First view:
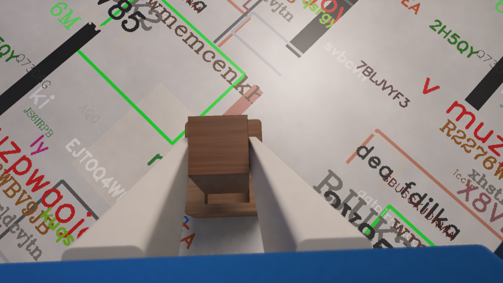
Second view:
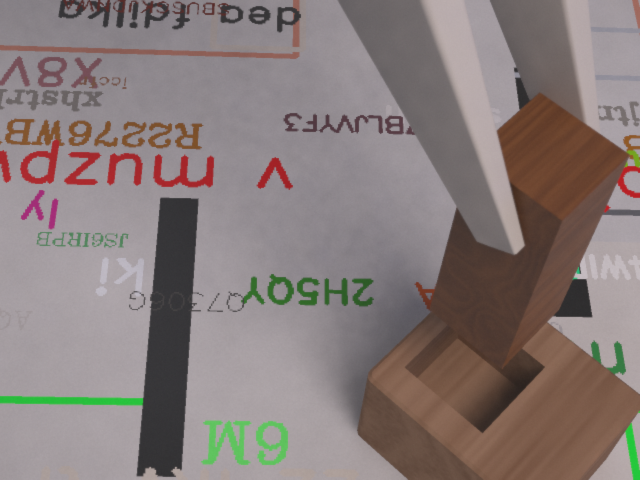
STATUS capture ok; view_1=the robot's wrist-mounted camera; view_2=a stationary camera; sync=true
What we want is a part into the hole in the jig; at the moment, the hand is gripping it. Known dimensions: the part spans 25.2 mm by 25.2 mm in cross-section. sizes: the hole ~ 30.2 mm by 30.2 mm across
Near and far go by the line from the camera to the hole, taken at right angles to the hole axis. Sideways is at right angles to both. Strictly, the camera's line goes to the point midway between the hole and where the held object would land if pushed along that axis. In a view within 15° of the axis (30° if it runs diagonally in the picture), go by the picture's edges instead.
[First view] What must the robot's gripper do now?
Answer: It's lined up and straight, so guide it straight in.
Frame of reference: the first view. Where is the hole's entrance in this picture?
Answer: (226, 181)
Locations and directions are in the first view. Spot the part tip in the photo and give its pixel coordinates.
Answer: (226, 172)
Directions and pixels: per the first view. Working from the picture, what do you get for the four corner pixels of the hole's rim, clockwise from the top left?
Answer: (204, 160), (248, 158), (249, 202), (204, 204)
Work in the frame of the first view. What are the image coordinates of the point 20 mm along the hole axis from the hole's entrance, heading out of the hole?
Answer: (225, 176)
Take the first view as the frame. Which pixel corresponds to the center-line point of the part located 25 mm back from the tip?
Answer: (223, 164)
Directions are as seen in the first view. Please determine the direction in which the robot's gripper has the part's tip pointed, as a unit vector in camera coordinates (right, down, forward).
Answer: [-0.02, 0.24, 0.97]
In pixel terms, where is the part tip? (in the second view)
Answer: (494, 310)
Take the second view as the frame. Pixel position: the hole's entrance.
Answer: (475, 367)
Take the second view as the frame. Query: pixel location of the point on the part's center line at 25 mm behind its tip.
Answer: (511, 261)
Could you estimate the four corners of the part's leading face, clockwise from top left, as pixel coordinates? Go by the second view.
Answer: (429, 310), (487, 255), (558, 310), (501, 369)
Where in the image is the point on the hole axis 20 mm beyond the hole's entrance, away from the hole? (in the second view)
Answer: (486, 335)
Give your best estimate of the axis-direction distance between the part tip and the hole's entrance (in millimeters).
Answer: 36.3 mm
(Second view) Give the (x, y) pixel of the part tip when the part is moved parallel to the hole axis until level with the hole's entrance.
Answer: (472, 370)
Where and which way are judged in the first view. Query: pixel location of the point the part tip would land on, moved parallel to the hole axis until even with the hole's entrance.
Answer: (228, 180)
